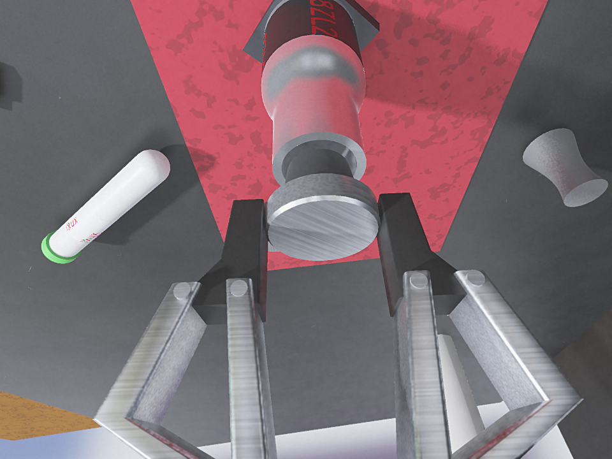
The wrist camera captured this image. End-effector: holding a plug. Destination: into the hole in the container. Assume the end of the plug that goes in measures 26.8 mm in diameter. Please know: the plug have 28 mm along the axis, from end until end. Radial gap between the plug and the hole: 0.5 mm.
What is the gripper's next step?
It's lined up and straight, so push it straight in.

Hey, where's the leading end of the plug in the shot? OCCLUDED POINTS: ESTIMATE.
[318, 171]

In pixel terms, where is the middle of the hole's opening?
[319, 168]

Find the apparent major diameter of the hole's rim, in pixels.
75 px

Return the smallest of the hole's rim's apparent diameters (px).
52 px

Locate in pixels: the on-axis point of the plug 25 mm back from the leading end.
[322, 227]

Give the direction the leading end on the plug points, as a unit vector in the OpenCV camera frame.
[-0.03, -0.83, 0.55]

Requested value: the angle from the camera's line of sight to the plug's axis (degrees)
47°

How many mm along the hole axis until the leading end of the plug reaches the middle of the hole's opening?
1 mm

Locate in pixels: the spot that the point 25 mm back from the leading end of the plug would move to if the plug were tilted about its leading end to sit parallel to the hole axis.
[322, 227]

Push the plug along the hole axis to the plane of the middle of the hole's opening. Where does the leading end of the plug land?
[318, 169]

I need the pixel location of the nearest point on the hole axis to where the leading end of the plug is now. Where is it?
[319, 171]
